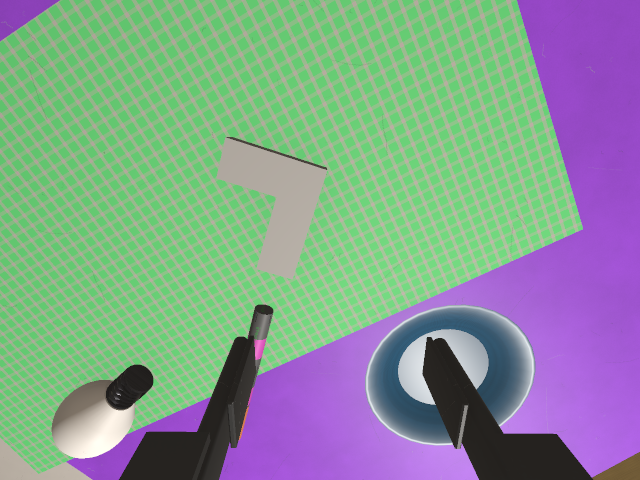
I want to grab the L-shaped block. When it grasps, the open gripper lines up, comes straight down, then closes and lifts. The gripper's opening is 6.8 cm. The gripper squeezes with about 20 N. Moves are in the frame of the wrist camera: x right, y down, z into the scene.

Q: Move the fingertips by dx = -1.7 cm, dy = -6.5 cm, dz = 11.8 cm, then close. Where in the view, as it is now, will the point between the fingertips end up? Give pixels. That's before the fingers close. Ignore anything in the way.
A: (307, 215)

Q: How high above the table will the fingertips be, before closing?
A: 1.0 cm

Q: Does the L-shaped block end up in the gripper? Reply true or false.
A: true
